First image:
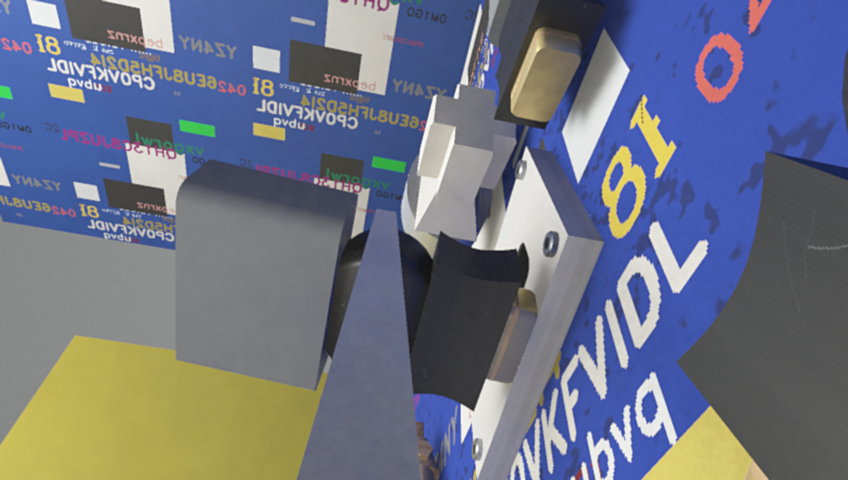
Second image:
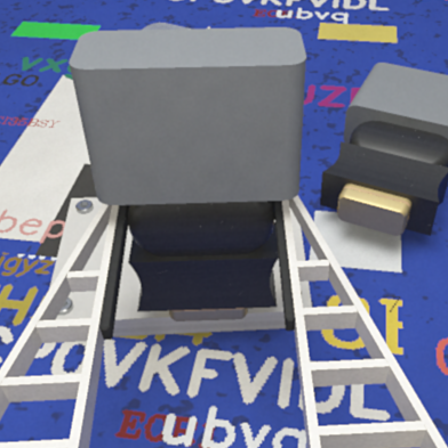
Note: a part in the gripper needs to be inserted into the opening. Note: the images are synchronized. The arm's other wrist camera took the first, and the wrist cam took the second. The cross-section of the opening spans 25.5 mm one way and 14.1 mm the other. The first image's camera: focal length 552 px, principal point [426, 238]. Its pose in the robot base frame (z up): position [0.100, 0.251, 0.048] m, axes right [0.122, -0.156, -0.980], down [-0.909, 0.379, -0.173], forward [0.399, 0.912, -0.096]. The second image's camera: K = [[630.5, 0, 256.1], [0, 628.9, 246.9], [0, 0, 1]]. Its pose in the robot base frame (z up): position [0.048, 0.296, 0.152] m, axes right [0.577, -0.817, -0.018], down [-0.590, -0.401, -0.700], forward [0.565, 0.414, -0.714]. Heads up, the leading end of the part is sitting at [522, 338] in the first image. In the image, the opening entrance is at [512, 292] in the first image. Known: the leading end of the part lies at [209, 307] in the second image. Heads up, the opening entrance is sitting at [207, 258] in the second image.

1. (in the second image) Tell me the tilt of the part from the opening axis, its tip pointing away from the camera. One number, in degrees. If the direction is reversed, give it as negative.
-5
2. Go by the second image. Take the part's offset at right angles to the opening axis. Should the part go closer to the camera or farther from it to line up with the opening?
Farther
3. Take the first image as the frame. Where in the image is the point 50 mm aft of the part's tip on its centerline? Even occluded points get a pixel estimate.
[316, 291]
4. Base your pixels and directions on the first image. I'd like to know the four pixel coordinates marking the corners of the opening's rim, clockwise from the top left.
[522, 239], [530, 266], [503, 345], [497, 313]
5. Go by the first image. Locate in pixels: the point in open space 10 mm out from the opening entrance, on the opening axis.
[477, 286]
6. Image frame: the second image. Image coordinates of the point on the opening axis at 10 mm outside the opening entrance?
[205, 236]
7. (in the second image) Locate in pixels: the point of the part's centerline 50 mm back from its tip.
[198, 162]
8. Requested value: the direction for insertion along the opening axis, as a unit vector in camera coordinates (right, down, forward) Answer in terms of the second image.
[0.02, 0.70, 0.71]
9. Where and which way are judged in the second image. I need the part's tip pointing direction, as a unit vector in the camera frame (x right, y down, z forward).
[0.00, 0.76, 0.65]
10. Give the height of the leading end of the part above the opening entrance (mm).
0.7 mm
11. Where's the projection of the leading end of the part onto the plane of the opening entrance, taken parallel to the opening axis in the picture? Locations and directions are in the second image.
[209, 308]
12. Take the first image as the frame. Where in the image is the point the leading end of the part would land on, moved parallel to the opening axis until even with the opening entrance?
[525, 338]
